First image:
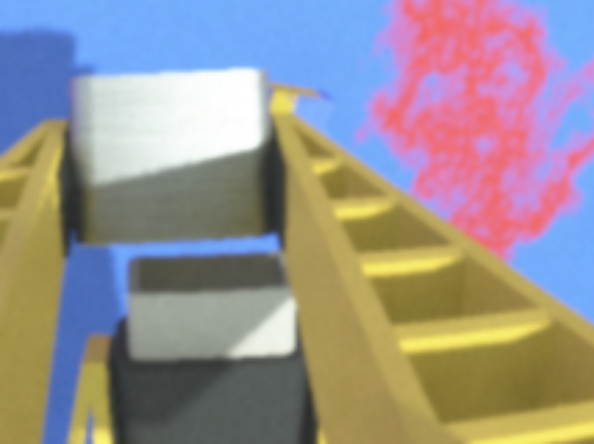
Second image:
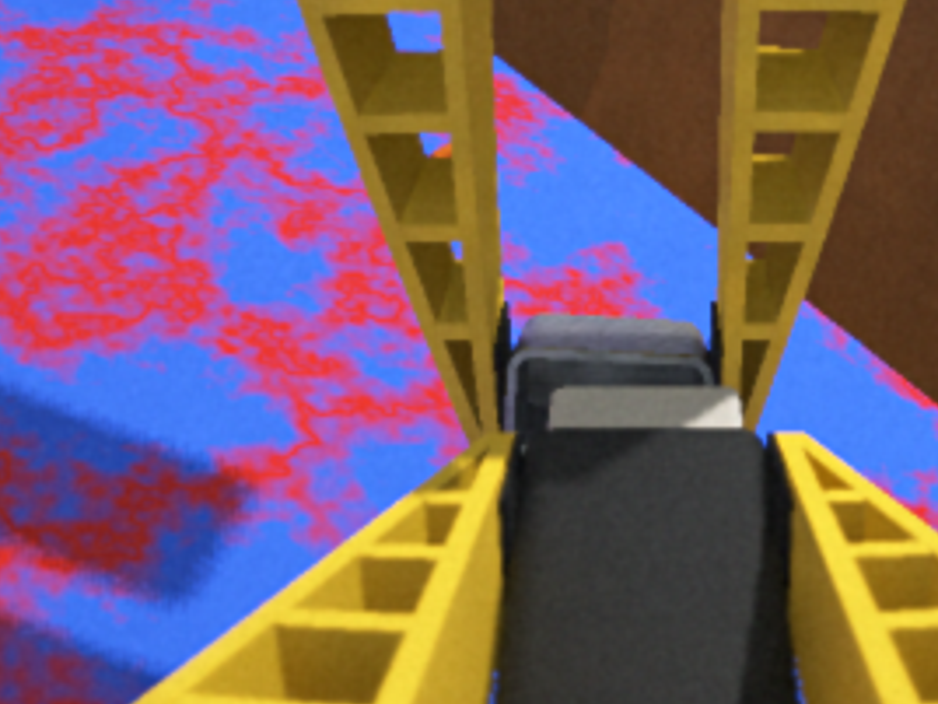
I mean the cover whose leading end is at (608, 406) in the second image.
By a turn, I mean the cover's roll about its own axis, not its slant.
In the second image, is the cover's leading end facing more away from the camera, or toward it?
toward
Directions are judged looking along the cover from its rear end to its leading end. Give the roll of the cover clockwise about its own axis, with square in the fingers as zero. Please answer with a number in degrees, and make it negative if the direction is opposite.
-3
